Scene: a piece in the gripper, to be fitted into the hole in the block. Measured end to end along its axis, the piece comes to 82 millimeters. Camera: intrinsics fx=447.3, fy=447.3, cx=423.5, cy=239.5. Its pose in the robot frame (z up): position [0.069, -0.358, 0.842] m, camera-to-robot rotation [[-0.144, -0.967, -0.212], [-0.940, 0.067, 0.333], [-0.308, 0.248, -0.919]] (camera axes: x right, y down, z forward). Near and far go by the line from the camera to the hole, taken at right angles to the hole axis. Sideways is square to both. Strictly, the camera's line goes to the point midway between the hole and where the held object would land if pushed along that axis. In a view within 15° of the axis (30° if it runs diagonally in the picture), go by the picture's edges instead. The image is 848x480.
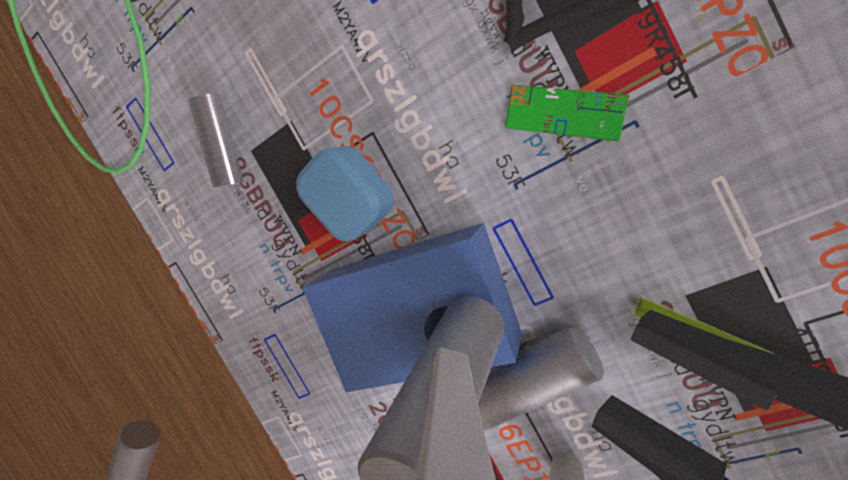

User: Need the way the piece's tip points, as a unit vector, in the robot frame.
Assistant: [0.17, -0.09, -0.98]
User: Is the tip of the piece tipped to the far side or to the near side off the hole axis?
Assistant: Near side
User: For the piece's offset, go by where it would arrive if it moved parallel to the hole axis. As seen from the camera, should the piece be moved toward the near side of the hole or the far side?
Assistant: far
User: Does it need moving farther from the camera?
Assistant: Yes.
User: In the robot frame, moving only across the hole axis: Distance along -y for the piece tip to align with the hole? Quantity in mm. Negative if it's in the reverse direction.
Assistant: -11.9
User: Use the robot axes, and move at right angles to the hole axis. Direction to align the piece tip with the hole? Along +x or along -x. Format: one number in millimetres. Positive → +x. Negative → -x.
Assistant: -6.9
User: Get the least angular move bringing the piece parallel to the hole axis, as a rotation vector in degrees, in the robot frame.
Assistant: [5, 10, 0]
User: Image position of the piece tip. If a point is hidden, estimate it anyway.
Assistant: (475, 320)
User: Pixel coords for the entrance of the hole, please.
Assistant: (451, 333)
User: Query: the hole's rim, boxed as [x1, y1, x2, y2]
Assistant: [424, 305, 480, 359]
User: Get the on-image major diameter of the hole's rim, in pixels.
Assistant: 59 px
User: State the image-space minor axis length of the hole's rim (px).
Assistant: 51 px
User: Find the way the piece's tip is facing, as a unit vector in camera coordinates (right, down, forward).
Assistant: [0.36, -0.41, 0.84]
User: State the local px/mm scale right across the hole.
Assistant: 2.3
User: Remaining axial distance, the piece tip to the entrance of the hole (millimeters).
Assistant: 2.4 mm
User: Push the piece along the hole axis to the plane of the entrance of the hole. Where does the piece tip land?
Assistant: (476, 318)
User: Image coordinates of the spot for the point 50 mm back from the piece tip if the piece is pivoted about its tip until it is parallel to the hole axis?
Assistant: (443, 384)
